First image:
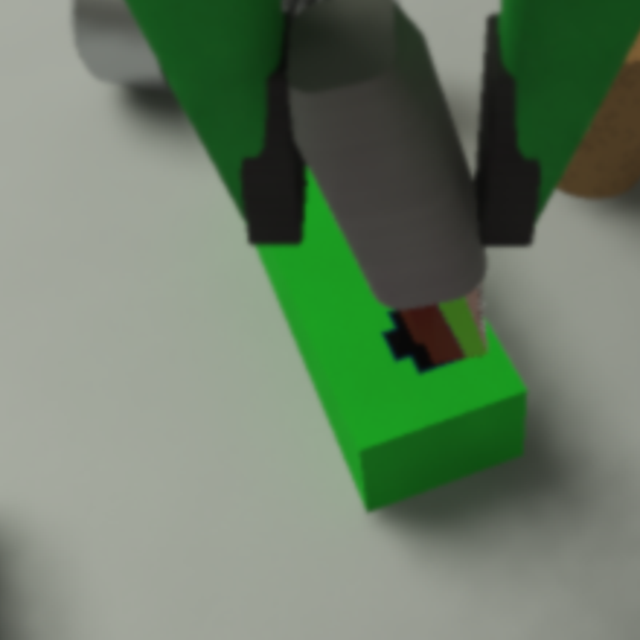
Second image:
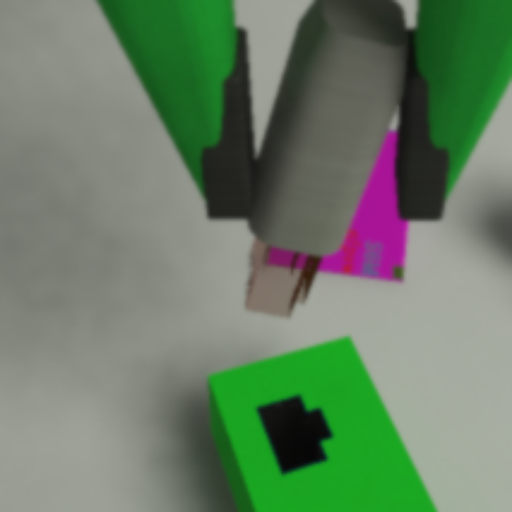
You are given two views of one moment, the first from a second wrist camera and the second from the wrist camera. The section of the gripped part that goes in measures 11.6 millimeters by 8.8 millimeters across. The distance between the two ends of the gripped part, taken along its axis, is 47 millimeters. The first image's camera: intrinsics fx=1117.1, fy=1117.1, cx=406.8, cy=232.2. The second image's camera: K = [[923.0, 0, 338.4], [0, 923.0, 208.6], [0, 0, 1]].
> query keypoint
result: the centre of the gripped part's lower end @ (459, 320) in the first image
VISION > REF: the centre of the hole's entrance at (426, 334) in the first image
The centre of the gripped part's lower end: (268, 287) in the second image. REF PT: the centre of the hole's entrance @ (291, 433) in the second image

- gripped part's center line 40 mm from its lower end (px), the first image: (363, 93)
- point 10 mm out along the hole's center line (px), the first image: (424, 289)
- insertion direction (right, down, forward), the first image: [0.04, 0.69, 0.72]
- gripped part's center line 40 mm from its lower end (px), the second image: (347, 63)
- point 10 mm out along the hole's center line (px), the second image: (293, 395)
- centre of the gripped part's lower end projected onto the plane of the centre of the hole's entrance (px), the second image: (267, 362)
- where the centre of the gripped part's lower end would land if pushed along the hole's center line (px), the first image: (459, 408)
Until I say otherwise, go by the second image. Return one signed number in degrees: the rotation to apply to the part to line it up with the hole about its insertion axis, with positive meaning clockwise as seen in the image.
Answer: -21
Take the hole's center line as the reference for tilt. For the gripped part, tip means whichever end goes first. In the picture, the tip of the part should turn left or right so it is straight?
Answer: right
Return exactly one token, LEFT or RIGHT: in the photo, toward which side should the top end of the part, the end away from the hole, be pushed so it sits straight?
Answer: LEFT
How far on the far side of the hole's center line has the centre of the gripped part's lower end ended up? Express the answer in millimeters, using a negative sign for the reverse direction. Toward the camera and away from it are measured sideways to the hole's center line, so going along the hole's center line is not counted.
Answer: 13
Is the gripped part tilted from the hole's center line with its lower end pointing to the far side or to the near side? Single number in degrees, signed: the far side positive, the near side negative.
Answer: -4
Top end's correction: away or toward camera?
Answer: toward
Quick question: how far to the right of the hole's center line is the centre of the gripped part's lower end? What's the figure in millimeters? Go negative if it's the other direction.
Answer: -4
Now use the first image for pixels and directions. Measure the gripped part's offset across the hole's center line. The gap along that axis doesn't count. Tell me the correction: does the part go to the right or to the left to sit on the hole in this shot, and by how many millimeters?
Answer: To the left, 4 millimeters
